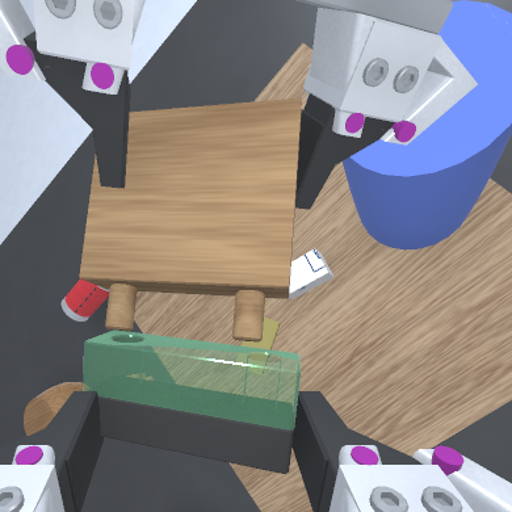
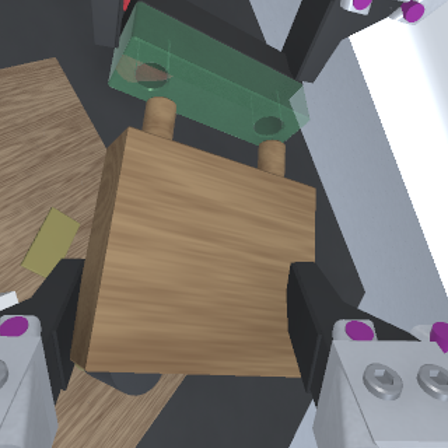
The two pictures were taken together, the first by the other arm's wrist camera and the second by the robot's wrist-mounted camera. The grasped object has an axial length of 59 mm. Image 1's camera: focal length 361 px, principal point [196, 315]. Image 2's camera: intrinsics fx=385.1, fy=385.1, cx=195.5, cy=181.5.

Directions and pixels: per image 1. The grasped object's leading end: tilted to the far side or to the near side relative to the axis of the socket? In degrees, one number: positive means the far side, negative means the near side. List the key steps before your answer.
If it were straight, the grasped object would be seen about 78° from end-on
It's seen about 93° from end-on
Its tail end leans 93 - 78 = 15° to the far side, so its leading end points to the near side
So: -15
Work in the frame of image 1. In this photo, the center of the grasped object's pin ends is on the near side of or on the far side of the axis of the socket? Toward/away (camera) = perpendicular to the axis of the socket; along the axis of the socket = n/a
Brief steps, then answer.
Image 1: leading end at [179, 335], socket at [193, 347]
Image 2: leading end at [221, 125], socket at [214, 104]
Let g be the gap along the axis, d the offset away from image 1's camera, and s the offset to the right in image 1
s ≈ -3.6 mm
In image 1 it looks 3.0 mm out along the axis: 0.97 g + 0.25 d + 0.01 s = 3.0
In image 2 it looks 5.6 mm out along the axis: 0.71 g + 0.67 d - 0.21 s = 5.6
Solving: g = 1.7 mm, d = 5.4 mm
So: Far side
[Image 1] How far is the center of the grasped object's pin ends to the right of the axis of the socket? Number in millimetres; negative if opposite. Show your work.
Leading end at [179, 335], socket at [193, 347]
Gap along the axis ≈ 1.7 mm
Pushed straight in, it lands at [179, 341]
Its miss has a component of 14.0 px left
Scale that way ≈ 3.9 px/mm
Offset = 14.0 / 3.9 = 3.6 mm
So: -3.6
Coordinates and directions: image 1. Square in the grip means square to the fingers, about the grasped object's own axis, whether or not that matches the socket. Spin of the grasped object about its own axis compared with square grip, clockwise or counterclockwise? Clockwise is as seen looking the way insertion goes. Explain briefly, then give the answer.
Across its leading end, its midline runs from [106, 329] to [261, 341]
Square in the fingers, that would run from [96, 326] to [254, 343]
So it's rolled about 29° clockwise
So: Clockwise
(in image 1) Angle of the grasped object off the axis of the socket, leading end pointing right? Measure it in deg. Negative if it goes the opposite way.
-2
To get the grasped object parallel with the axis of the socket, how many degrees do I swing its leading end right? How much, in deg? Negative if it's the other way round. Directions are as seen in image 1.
+2
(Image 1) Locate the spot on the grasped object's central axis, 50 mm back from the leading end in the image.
[197, 155]
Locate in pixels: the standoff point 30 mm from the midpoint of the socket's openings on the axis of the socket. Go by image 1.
[201, 223]
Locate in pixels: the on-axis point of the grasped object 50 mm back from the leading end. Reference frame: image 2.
[202, 323]
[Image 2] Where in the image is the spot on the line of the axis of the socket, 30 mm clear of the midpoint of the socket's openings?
[216, 206]
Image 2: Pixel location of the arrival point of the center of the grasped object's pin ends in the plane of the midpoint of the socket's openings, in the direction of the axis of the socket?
[221, 120]
